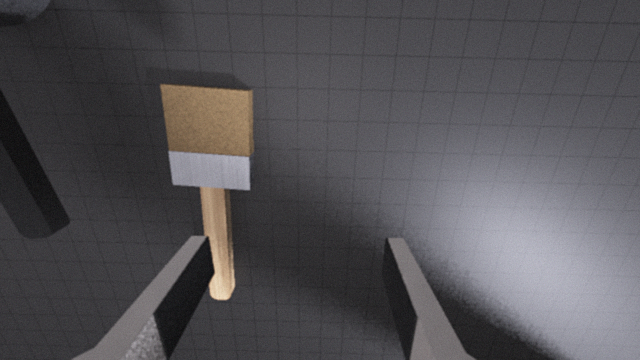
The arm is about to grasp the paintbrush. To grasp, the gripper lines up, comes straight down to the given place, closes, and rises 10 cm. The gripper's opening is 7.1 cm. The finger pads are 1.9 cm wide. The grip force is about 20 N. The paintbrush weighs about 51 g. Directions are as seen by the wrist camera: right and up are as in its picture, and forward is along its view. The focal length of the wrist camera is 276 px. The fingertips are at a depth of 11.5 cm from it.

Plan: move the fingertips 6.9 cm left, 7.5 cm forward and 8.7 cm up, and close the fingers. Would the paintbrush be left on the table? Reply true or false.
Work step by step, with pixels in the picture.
Open fingertips: (154, 99) and (257, 100)
Their height above the table: 0.6 cm
Way in: clear.
The fingers overlap it by 0.6 cm from their tips.
Width at the pads: 5.7 cm
Once gripped, the pads press on it head-on.
Weight: about 51 g
Center of mass: (214, 180), 6.1 cm horizontally from the middle of where it's gripped
The pads can hold that.
Answer: false

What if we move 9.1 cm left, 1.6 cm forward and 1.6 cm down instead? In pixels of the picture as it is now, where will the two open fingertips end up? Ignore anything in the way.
(33, 280) and (182, 281)

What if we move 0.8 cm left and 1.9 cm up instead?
(192, 208) and (363, 210)
